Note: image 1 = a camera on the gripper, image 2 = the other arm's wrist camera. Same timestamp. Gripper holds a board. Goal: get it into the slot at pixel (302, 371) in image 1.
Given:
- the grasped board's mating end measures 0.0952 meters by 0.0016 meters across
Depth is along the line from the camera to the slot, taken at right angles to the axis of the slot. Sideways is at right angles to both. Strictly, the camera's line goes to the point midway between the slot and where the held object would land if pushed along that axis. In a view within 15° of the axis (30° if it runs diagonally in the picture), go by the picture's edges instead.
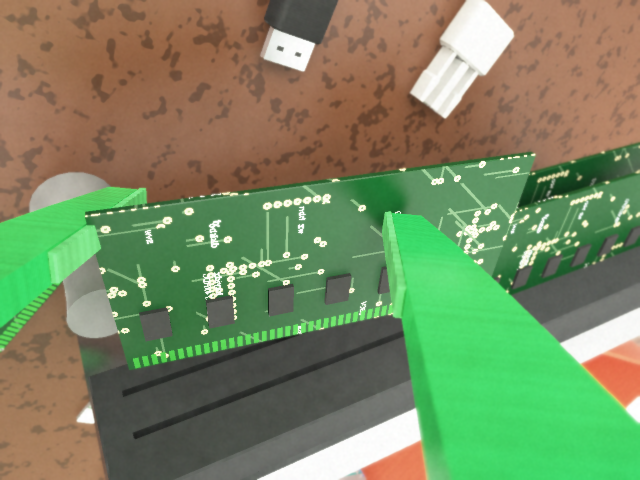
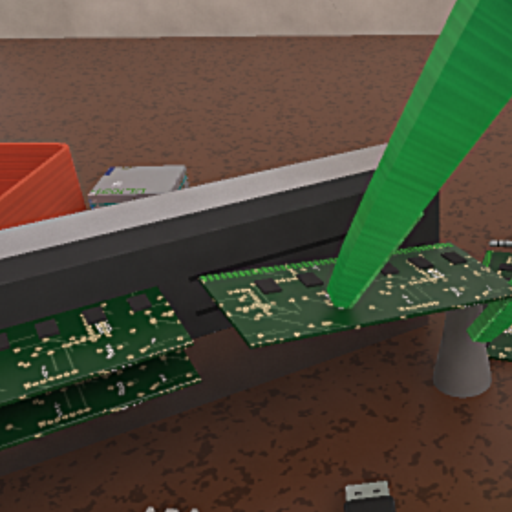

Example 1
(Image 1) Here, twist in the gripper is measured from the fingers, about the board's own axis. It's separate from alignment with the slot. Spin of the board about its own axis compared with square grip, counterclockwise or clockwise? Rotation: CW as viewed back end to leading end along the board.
Counterclockwise

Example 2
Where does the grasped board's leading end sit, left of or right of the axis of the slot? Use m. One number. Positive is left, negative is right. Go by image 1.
-0.0049

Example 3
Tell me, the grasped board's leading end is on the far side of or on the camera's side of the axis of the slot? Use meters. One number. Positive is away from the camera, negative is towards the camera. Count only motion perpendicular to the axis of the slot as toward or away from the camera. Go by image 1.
-0.0031

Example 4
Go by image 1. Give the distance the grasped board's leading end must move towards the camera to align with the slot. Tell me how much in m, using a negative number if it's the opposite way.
-0.0031

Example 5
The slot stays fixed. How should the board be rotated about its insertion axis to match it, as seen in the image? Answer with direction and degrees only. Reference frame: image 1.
counterclockwise 9 degrees

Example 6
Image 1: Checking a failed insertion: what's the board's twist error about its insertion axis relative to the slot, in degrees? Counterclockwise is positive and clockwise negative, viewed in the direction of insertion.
-9°
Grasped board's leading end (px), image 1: (322, 326)
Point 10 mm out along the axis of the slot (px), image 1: (303, 349)
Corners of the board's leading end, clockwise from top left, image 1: (139, 363), (474, 292), (477, 296), (140, 368)
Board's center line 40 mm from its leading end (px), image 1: (334, 198)
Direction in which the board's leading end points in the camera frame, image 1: [-0.05, 0.77, 0.64]
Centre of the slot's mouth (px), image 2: (315, 244)
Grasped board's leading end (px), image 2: (336, 259)
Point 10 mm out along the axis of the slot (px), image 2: (327, 255)
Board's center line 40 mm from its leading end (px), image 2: (394, 310)
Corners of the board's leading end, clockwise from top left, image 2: (205, 275), (444, 242), (444, 246), (206, 280)
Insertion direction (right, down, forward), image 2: [-0.53, -0.47, 0.71]
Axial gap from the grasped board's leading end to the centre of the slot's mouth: 0.0235 m
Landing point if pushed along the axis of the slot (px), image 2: (307, 234)
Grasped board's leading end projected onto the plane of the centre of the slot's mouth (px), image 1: (318, 382)

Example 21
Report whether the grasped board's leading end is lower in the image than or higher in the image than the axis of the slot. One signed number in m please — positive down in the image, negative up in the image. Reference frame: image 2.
-0.0009

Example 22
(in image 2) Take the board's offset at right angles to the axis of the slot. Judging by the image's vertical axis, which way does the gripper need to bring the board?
Down
